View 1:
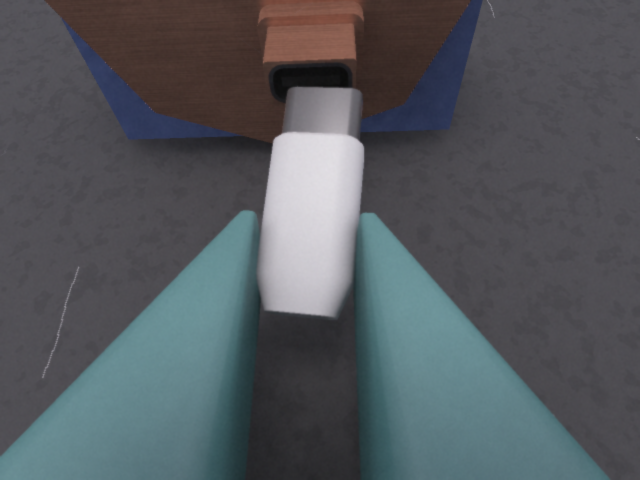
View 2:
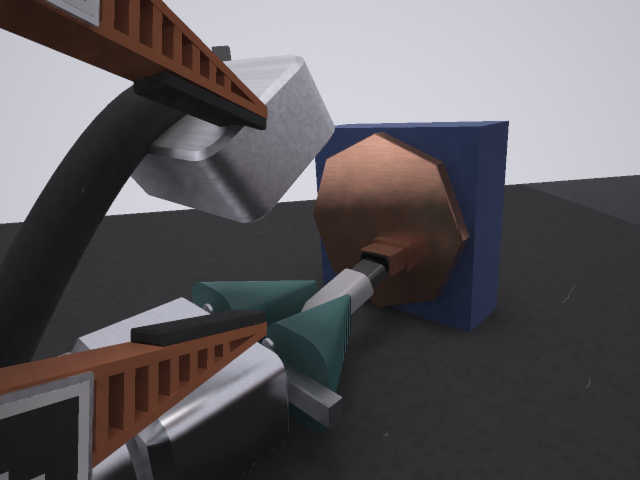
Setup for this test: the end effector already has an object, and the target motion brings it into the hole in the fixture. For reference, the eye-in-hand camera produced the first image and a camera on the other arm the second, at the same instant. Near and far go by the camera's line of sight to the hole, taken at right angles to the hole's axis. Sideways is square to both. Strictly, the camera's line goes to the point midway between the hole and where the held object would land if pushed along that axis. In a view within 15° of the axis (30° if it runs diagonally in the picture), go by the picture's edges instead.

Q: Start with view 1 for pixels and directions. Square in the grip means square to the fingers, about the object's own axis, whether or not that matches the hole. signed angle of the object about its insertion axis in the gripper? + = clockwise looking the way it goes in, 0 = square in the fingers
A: -7°
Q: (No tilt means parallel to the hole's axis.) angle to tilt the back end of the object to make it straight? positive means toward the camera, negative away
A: +19°
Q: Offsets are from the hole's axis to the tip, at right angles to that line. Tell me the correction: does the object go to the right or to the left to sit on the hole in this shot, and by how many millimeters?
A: To the left, 2.9 millimeters
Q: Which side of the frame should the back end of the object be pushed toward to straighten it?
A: Right
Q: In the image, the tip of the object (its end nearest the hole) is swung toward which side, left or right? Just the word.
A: right
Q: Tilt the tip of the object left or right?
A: Left
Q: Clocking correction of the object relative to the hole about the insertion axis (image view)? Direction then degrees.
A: CW 3 deg
